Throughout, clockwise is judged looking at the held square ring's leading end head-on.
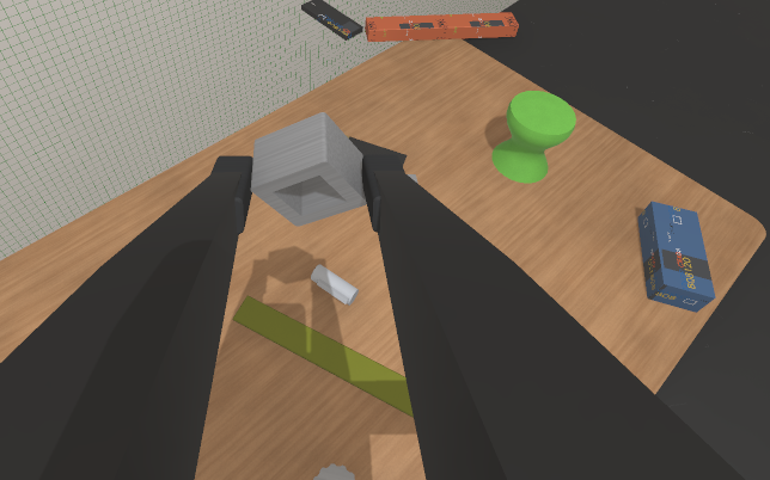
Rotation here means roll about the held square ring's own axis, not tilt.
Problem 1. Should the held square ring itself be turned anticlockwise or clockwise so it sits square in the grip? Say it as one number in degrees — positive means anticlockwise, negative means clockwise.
+32
